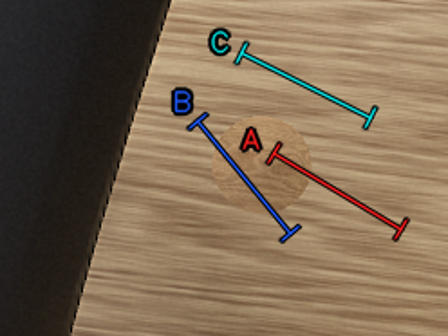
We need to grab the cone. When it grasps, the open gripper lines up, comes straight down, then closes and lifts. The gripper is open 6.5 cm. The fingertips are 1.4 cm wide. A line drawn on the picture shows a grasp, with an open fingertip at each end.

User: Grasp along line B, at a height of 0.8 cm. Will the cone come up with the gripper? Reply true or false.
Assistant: false
